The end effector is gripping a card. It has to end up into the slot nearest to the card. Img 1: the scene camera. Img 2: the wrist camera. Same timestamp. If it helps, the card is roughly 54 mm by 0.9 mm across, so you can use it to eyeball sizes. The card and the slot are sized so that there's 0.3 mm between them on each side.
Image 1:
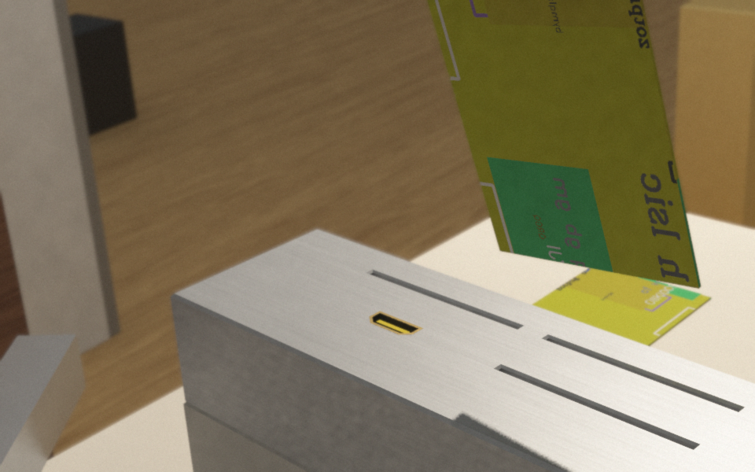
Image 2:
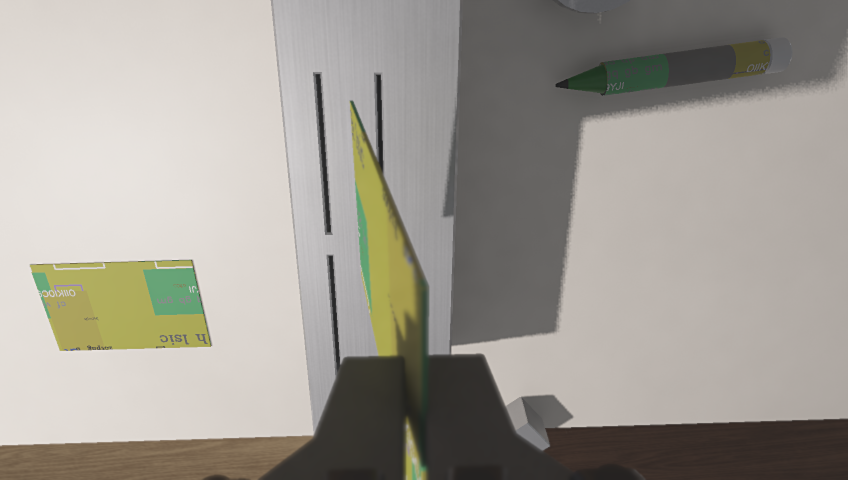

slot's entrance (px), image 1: (590, 404)
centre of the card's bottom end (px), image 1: (593, 268)
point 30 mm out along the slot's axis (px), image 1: (592, 289)
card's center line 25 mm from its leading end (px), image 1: (570, 172)
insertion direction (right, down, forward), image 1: [0.06, 0.91, 0.41]
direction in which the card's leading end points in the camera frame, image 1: [0.29, 0.84, 0.46]
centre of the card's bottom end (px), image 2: (357, 196)
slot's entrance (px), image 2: (380, 158)
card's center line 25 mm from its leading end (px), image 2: (368, 238)
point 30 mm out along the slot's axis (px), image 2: (373, 184)
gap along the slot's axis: 33 mm
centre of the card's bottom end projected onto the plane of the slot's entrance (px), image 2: (368, 166)
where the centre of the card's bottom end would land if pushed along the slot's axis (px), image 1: (592, 393)
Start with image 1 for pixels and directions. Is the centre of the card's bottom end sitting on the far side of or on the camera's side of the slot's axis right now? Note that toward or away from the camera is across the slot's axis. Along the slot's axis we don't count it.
far side
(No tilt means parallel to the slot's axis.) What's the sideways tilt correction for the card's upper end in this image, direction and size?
Right, 12°
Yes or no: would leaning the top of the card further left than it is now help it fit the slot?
no
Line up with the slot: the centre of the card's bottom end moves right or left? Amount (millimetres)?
0 mm
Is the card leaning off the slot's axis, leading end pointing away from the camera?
yes
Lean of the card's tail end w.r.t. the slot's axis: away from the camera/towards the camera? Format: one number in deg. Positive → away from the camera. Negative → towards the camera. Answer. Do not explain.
-7
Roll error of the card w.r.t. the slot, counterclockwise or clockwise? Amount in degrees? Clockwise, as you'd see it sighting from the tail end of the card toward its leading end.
1° counterclockwise
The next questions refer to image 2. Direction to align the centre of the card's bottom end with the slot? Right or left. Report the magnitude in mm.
3 mm right
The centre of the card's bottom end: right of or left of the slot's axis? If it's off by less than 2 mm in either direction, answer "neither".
left
